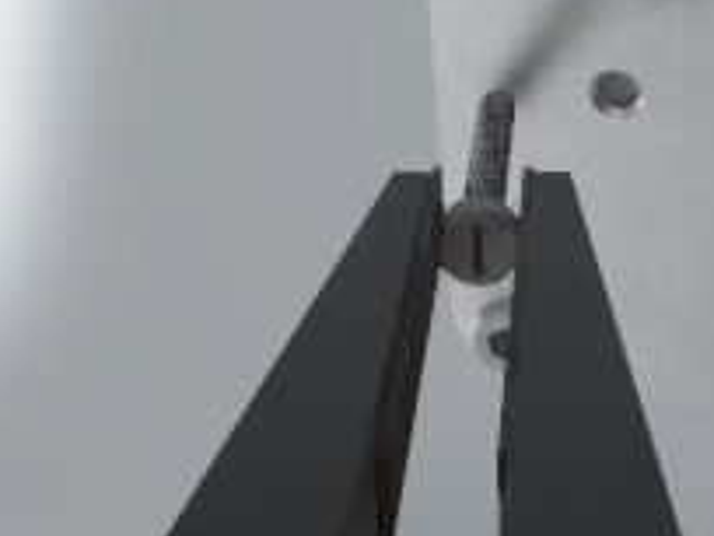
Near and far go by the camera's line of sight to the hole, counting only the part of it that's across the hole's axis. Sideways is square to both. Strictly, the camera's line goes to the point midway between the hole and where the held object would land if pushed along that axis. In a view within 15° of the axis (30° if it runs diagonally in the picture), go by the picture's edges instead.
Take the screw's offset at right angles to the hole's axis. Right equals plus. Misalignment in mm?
-8 mm
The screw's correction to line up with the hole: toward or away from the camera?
Toward
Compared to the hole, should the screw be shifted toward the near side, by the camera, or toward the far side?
Toward the near side, 6 mm.
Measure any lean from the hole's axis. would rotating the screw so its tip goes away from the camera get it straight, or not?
no
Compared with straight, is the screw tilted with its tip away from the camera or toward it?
It's tilted with its tip away from the camera.
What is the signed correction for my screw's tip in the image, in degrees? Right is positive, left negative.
8°
